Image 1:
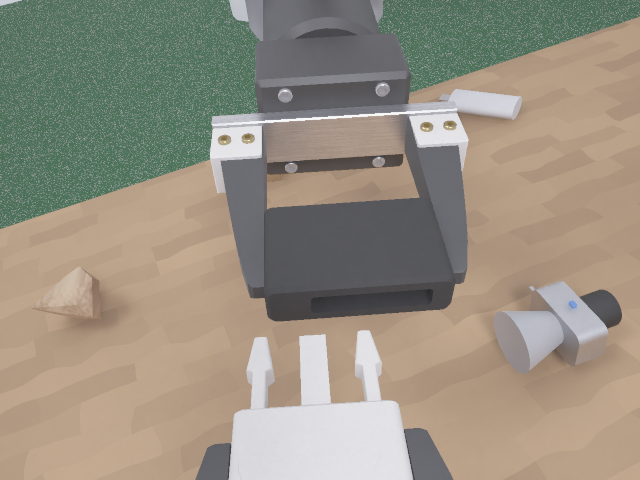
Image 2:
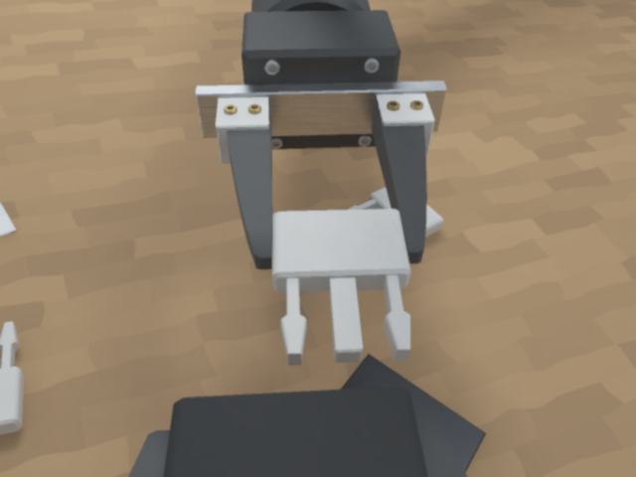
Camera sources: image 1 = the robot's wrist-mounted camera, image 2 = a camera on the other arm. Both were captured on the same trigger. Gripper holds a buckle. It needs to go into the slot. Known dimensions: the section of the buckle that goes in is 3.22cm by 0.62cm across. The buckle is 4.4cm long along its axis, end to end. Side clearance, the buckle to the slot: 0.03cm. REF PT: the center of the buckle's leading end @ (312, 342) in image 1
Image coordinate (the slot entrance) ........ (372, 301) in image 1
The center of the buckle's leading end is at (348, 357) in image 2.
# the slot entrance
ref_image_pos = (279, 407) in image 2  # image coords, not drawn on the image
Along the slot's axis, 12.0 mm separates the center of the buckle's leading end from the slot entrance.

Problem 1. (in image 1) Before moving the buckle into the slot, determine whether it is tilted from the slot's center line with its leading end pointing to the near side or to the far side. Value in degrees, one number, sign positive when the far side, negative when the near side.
8
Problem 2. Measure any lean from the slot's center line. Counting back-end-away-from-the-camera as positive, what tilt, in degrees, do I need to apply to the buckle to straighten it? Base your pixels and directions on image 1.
8 degrees
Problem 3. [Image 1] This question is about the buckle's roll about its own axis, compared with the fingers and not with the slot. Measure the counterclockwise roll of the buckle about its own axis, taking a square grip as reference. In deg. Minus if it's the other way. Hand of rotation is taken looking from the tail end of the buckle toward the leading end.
0
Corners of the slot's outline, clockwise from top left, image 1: (310, 297), (433, 288), (431, 304), (311, 313)
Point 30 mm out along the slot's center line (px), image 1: (389, 402)
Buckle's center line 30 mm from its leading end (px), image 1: (318, 449)
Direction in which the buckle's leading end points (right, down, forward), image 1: [-0.05, -0.61, 0.79]
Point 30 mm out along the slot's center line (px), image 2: (277, 304)
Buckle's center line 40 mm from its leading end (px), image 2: (336, 229)
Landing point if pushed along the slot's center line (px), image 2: (354, 402)
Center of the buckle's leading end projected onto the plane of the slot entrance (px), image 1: (310, 304)
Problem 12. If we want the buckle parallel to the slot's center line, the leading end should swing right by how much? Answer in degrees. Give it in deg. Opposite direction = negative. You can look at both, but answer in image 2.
1
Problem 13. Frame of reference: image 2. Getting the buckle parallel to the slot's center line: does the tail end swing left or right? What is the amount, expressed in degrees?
Left, 1°
